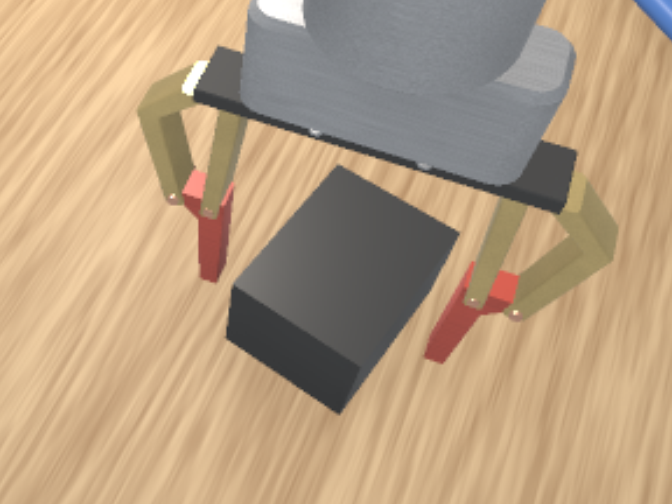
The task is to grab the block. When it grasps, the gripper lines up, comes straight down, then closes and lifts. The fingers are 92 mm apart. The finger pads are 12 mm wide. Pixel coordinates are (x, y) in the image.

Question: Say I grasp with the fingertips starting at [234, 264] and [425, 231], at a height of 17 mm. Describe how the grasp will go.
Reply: It slips out as the fingers close.
